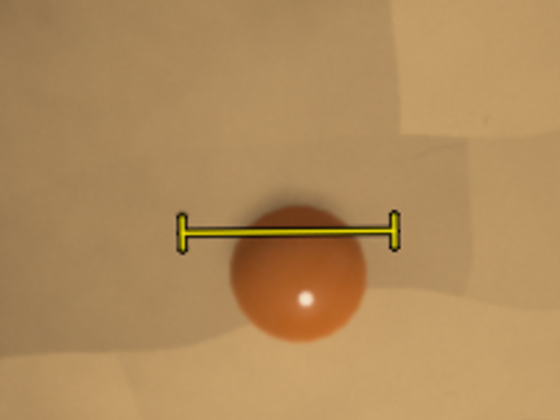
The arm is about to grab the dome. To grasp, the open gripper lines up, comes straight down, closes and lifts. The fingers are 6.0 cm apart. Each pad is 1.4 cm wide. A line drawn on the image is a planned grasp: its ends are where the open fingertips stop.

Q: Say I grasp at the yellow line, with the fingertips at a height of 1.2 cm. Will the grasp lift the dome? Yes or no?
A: No
